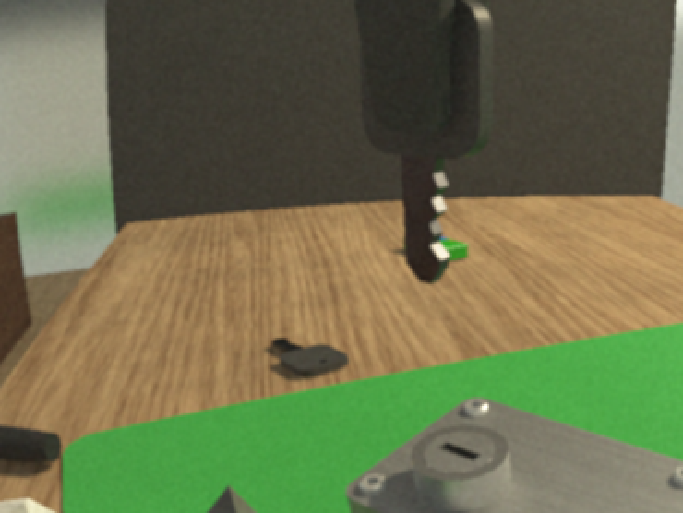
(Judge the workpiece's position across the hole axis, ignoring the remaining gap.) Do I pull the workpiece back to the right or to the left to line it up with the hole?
right
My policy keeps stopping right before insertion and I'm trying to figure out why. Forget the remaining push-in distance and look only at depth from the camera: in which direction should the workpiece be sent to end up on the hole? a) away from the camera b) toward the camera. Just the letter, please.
a
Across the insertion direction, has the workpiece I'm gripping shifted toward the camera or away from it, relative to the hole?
It has shifted toward the camera.
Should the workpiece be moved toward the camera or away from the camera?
away from the camera
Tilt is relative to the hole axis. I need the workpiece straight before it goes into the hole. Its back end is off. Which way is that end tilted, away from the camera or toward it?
Away from the camera.
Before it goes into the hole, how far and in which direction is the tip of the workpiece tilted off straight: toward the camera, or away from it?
3° toward the camera
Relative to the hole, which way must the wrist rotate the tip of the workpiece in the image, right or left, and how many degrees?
Right, 3 degrees
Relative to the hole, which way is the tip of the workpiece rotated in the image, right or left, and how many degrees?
Left, 3 degrees
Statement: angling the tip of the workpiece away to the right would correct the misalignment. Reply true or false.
true
